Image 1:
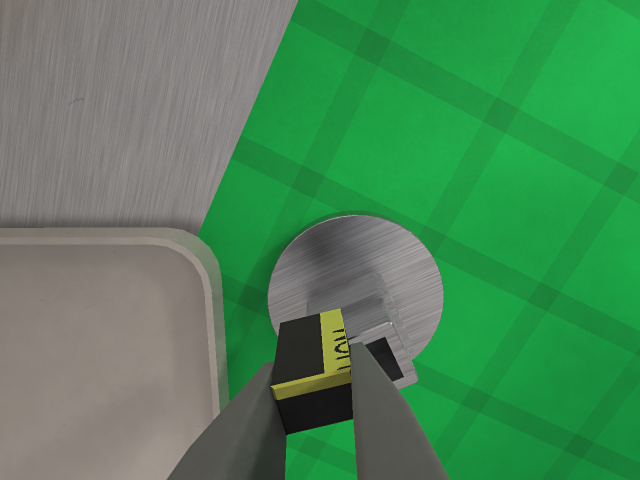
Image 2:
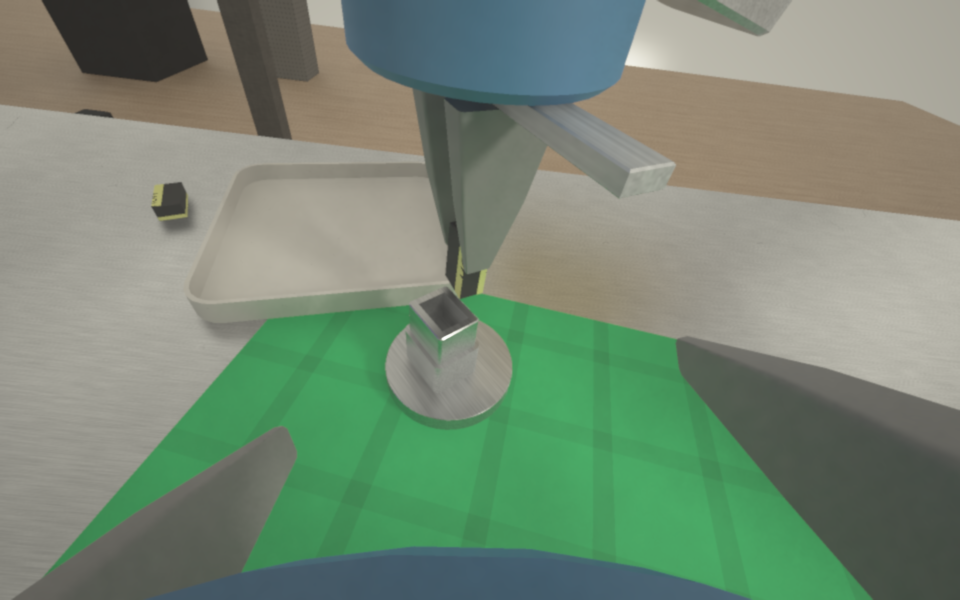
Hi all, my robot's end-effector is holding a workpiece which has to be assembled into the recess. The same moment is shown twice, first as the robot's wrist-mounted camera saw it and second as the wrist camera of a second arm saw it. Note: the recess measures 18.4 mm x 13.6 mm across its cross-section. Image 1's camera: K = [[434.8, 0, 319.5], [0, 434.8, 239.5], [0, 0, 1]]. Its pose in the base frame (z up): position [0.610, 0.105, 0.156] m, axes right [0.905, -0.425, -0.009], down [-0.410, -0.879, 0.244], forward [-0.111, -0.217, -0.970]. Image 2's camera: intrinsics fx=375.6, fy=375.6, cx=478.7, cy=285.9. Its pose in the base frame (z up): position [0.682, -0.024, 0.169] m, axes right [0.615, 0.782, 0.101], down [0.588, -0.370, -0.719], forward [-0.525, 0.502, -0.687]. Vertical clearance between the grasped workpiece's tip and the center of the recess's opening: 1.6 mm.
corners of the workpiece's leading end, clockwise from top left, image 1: (282, 323), (338, 309), (347, 344), (292, 357)
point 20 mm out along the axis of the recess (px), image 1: (371, 415)
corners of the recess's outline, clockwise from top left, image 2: (418, 304), (444, 292), (468, 317), (442, 331)
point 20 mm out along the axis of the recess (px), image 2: (445, 276)
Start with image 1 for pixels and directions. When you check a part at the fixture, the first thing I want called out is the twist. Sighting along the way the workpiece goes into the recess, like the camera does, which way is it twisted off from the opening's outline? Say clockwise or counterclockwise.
clockwise
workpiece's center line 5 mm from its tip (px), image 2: (464, 276)
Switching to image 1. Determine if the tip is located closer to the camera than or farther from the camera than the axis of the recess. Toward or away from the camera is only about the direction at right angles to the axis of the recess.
closer
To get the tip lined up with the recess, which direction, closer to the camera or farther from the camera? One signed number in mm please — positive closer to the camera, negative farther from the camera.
-12.5
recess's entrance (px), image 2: (443, 310)
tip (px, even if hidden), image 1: (315, 334)
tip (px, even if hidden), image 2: (463, 284)
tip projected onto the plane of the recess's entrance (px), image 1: (315, 331)
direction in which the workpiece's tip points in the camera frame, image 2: [-0.13, 0.69, 0.71]
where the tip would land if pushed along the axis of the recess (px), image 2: (463, 287)
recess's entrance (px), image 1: (364, 369)
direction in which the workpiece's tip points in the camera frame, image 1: [-0.03, -0.23, 0.97]
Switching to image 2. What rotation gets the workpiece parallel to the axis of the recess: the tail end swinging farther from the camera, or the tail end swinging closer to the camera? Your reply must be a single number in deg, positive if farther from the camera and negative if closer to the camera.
1.9
